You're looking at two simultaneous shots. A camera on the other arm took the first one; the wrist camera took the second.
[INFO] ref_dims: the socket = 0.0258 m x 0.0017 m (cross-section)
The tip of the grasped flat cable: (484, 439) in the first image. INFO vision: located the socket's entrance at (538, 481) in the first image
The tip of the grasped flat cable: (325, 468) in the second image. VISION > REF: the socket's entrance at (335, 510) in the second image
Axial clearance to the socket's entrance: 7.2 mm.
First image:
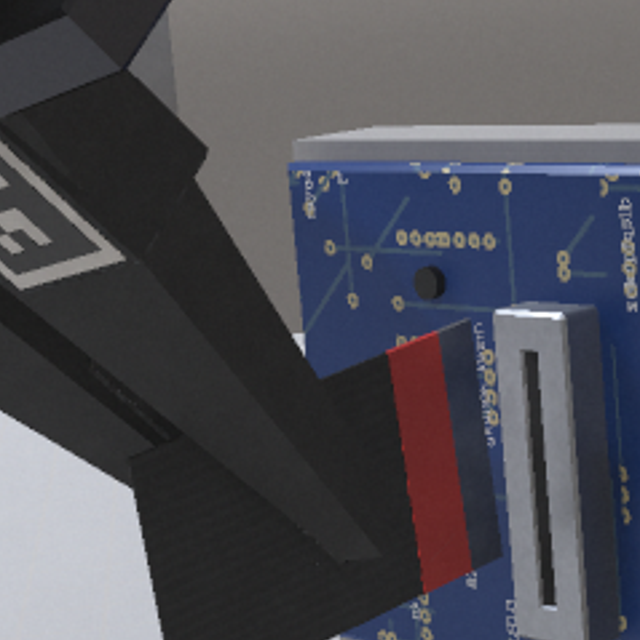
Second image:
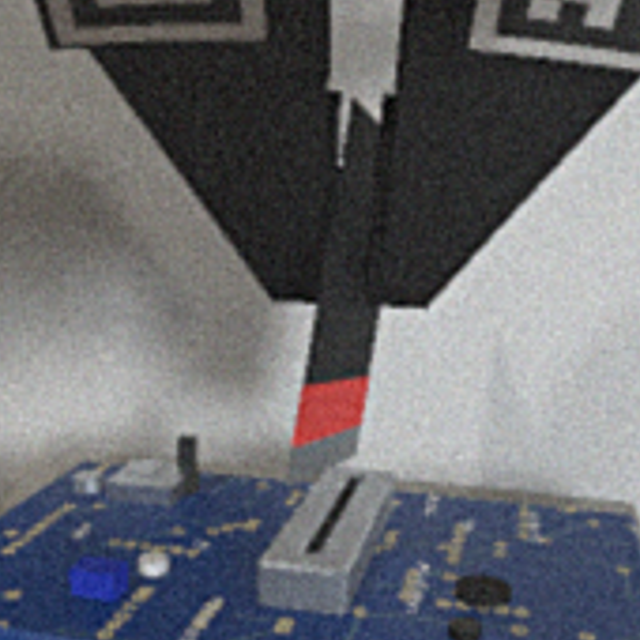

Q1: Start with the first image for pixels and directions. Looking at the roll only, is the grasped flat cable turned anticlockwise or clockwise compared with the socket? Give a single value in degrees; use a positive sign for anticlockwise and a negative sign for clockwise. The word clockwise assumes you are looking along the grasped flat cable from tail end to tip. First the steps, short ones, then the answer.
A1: Across its tip, its midline runs from (468, 322) to (500, 551)
Matched to the socket, that would run from (460, 321) to (507, 554)
So it's rolled about 5° clockwise
Final answer: -5
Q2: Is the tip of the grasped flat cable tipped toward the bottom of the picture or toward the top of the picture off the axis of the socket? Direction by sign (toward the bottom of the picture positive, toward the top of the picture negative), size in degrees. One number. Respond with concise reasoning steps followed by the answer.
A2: Tip at (484, 439)
30 mm back along its center line: (232, 552)
If it were straight, that would be at (247, 508)
The difference has a component of 37.4 px toward the bottom of the picture
At about 11.29 px/mm, that's 37.4 / 11.29 = 3.3 mm
Its tail end leans asin(3.3 / 30) = 6° that way, so its tip points toward the top of the picture
Final answer: -6
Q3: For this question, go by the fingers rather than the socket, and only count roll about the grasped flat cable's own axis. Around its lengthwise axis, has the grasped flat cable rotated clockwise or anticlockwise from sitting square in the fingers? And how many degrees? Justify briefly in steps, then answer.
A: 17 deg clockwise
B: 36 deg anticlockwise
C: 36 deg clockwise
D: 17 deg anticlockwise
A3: Across its tip, its midline runs from (468, 322) to (500, 551)
Square in the fingers, that would run from (445, 321) to (523, 555)
So it's rolled about 17° clockwise
Final answer: A
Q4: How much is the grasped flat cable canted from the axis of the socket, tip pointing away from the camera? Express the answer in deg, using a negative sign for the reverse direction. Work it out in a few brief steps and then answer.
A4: If it were straight, the grasped flat cable would be seen about 46° from end-on
It's seen about 55° from end-on
Its tail end leans 55 - 46 = 9° further from the camera, so its tip points nearer to the camera
Final answer: -9
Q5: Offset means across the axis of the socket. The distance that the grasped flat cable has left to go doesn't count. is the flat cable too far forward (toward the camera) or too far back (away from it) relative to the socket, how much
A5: too far forward, 1.9 mm
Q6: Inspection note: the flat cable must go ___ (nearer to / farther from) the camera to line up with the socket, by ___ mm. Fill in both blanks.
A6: Farther from, 1.9 mm
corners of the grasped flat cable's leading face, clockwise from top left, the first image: (466, 322), (470, 323), (502, 552), (498, 550)
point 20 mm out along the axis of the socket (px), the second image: (340, 346)
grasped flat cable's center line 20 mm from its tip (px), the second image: (355, 291)
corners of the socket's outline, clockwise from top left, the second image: (349, 476), (361, 477), (318, 552), (302, 550)
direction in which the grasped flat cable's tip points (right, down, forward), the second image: [-0.16, 0.96, 0.24]
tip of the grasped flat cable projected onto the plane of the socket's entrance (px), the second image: (323, 527)
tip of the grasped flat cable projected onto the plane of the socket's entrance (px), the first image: (535, 424)
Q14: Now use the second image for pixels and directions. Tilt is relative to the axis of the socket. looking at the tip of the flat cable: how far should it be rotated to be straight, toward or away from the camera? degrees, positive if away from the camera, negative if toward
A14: +7°
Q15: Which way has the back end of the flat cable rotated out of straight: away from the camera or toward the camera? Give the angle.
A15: Away from the camera, 7°
